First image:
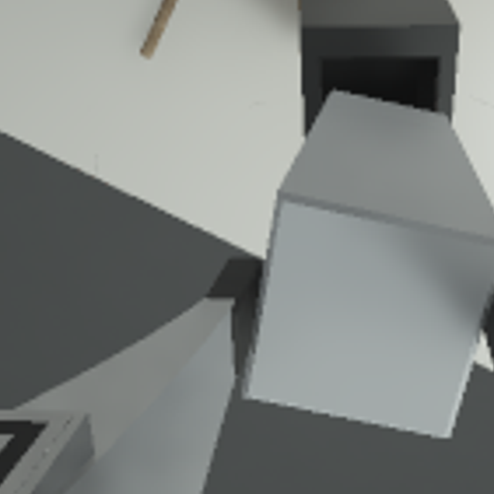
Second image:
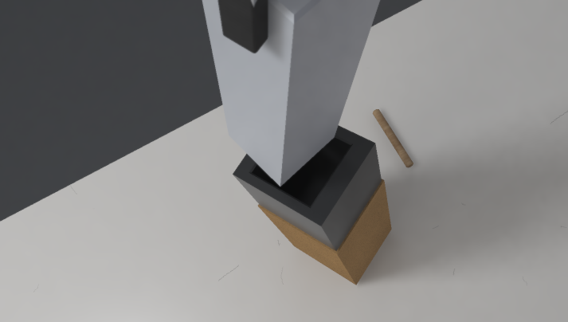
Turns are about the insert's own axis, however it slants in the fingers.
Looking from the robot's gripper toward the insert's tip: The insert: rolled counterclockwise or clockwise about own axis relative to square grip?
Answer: Clockwise

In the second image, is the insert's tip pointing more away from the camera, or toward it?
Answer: Away
